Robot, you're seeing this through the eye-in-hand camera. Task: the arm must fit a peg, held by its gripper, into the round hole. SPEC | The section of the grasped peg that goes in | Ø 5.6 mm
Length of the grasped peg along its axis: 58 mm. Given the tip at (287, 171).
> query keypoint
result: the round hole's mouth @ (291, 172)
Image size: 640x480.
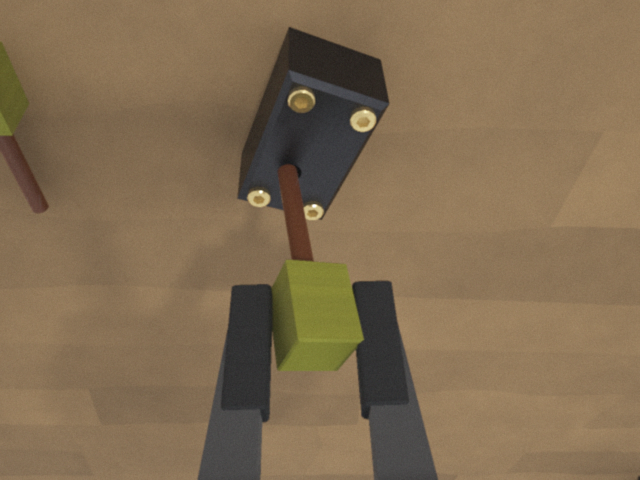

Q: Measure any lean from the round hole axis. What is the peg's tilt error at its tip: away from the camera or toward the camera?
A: The tip is off by 4° toward the camera.

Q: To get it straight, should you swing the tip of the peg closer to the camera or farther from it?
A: farther

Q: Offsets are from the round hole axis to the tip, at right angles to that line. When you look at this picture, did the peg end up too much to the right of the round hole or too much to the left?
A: left

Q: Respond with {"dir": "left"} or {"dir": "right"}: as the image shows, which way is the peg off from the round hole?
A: {"dir": "left"}

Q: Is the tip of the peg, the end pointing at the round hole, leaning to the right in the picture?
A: No

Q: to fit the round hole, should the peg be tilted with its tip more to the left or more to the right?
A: right

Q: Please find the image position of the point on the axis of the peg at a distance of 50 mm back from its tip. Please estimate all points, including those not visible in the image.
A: (314, 324)

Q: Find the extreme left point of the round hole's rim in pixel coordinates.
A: (280, 172)

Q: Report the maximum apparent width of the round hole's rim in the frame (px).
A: 21 px

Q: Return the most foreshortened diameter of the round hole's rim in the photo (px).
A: 16 px

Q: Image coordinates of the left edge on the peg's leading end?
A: (277, 172)

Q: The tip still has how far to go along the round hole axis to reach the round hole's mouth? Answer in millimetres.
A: 2 mm

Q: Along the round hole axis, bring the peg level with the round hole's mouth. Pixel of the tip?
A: (287, 167)

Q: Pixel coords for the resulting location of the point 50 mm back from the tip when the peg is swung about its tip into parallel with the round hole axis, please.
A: (285, 318)
